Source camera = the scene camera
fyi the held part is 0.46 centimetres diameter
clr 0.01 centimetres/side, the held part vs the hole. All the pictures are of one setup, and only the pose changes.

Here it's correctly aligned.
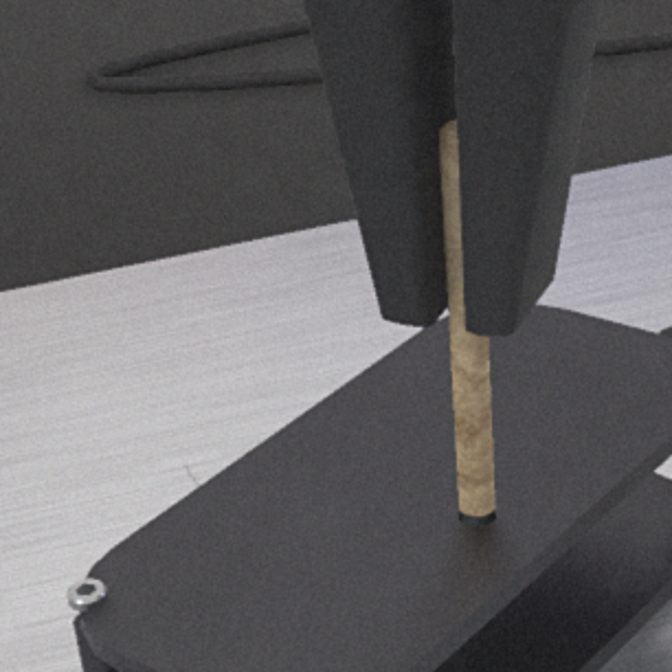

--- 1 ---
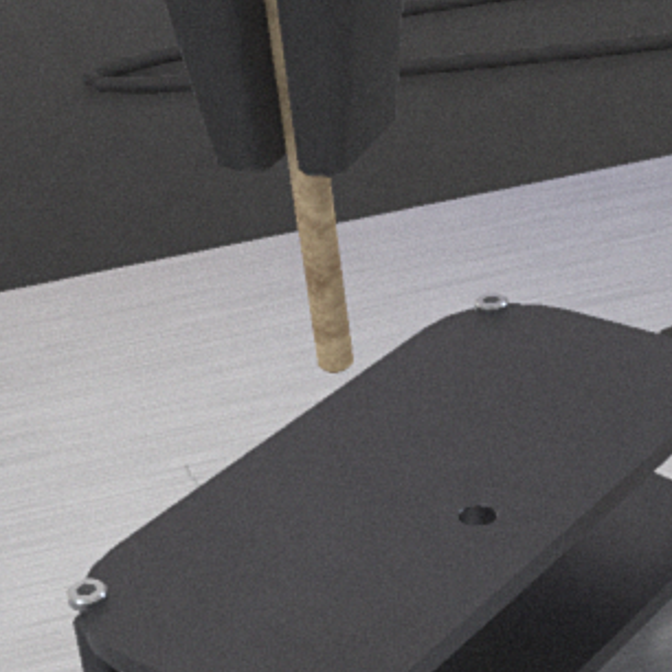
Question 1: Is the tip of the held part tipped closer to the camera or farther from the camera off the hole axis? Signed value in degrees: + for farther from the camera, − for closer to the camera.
1
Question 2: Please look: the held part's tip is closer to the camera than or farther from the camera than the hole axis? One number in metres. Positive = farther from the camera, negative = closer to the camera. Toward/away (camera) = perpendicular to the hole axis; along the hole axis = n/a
0.0051
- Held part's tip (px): (336,366)
